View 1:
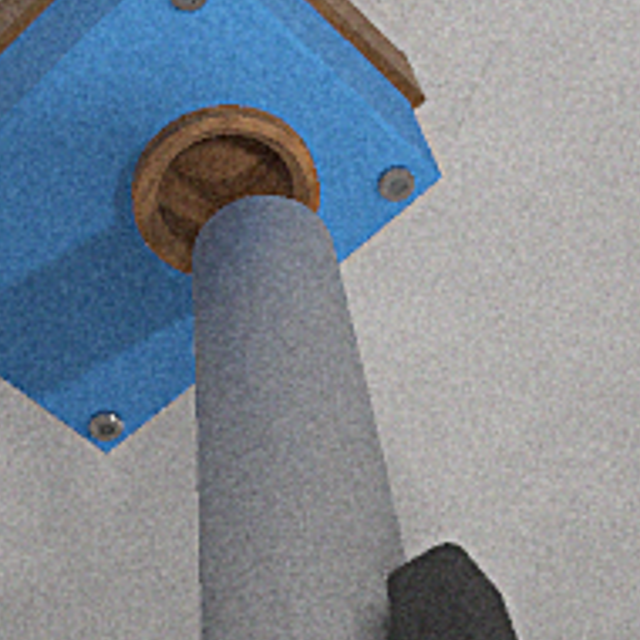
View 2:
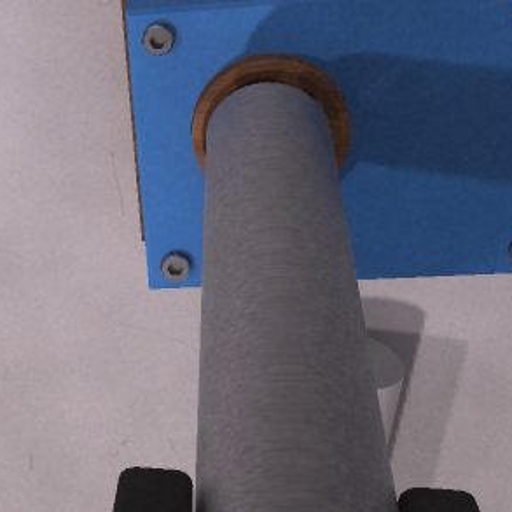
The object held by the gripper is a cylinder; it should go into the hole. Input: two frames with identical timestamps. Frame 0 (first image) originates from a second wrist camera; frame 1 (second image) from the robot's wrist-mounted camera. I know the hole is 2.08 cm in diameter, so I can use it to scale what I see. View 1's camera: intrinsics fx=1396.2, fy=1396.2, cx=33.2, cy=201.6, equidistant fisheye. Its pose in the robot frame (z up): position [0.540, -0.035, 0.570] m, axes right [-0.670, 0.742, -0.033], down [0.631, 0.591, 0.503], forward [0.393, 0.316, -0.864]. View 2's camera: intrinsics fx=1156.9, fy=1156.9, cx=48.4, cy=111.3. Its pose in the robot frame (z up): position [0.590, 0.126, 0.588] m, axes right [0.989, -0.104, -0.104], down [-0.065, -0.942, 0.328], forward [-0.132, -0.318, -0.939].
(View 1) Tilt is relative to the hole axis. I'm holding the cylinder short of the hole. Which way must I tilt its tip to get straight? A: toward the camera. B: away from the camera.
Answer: A
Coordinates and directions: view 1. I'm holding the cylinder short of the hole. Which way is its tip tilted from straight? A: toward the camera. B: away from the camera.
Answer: B
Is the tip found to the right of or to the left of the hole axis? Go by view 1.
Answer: Right
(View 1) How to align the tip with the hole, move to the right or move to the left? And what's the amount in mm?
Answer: 3.7 mm left
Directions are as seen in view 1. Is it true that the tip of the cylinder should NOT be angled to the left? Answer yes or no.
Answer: no
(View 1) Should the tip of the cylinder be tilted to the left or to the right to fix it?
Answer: The tip should be tilted to the left.
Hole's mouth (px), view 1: (227, 202)
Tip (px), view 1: (263, 261)
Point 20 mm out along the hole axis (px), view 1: (239, 275)
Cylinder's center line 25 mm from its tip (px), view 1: (275, 348)
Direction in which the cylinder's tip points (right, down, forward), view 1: [0.09, -0.40, 0.91]
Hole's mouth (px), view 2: (271, 135)
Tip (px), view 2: (267, 138)
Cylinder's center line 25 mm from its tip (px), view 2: (273, 215)
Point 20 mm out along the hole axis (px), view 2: (280, 178)
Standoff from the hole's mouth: 13.1 mm
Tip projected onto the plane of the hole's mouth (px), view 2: (262, 112)
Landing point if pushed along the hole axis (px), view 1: (254, 214)
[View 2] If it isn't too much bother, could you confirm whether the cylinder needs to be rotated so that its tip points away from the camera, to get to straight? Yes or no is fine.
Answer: Yes
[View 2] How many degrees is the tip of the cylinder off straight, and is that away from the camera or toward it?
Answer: 6.1°, toward the camera
